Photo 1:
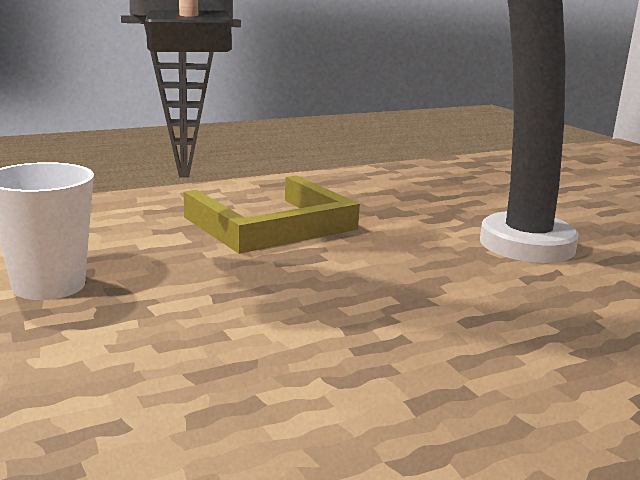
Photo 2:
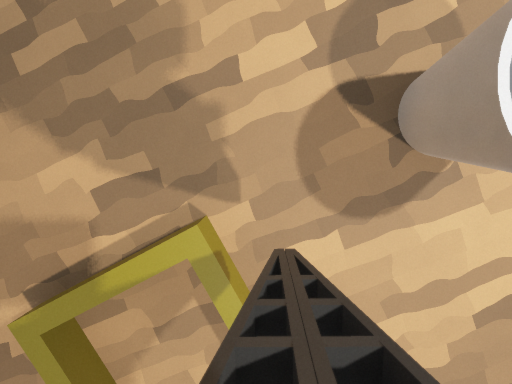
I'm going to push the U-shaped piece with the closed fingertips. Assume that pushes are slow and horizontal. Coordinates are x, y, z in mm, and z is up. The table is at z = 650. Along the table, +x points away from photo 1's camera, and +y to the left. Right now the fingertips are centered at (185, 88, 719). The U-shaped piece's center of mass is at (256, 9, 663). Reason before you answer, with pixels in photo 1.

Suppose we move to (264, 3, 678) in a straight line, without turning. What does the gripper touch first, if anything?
Path of the gripper's tip: (184, 175) to (286, 199)
Height above the table: 69 mm to 28 mm
Nothing is in the way.
Answer: Nothing
